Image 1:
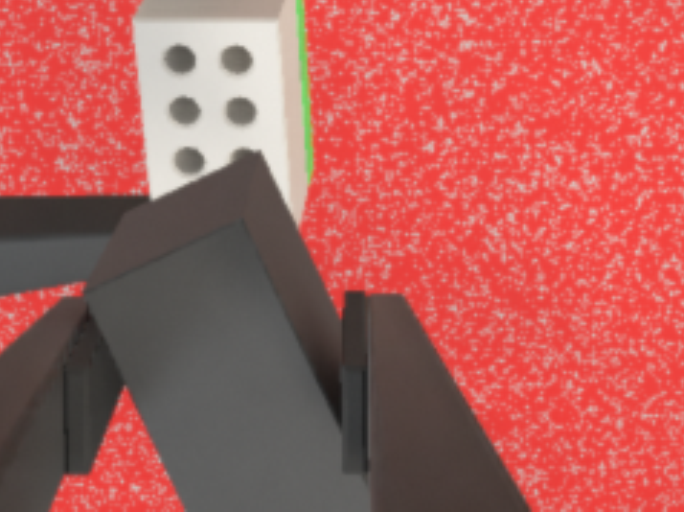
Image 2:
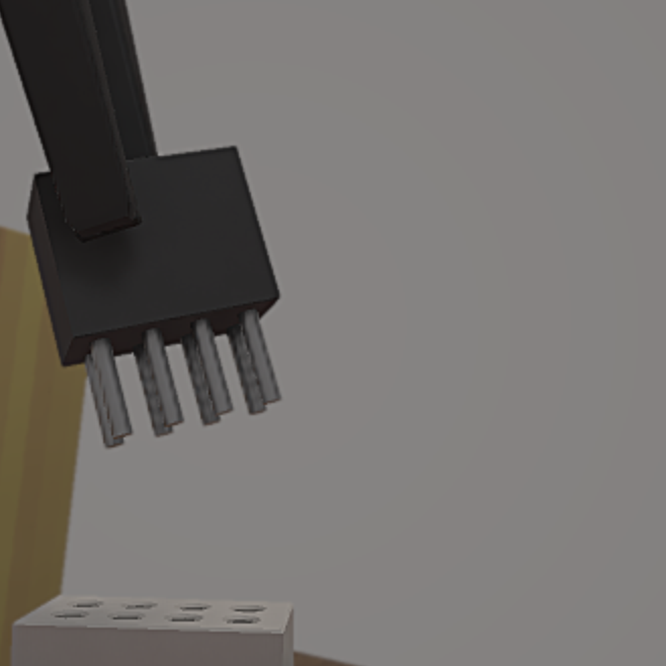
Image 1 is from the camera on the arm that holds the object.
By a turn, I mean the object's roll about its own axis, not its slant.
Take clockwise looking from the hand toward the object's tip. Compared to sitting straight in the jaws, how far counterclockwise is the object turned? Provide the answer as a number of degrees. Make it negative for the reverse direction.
25
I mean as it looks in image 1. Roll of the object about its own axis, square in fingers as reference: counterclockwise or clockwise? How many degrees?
25° counterclockwise
